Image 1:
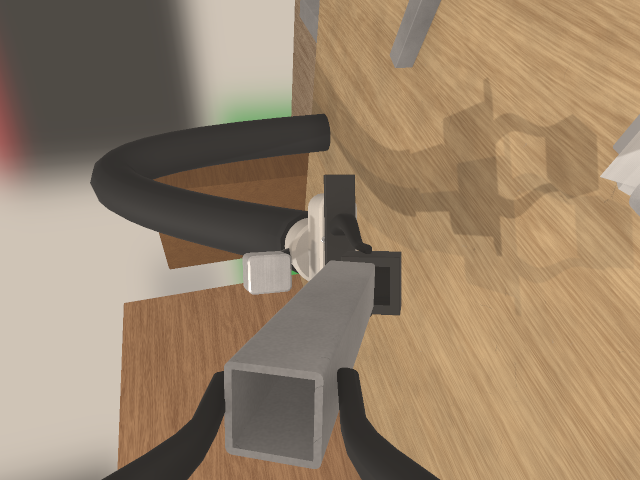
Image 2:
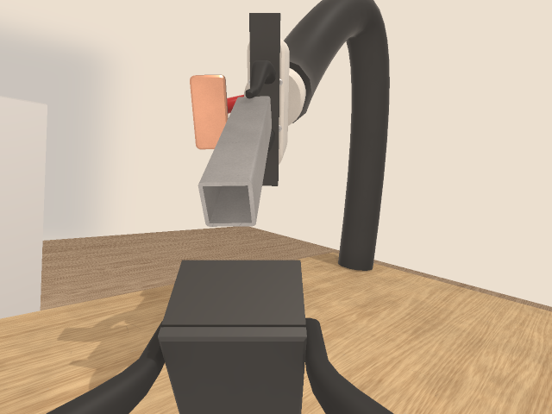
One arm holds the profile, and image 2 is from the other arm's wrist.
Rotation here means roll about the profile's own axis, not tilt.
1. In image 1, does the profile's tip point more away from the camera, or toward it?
away
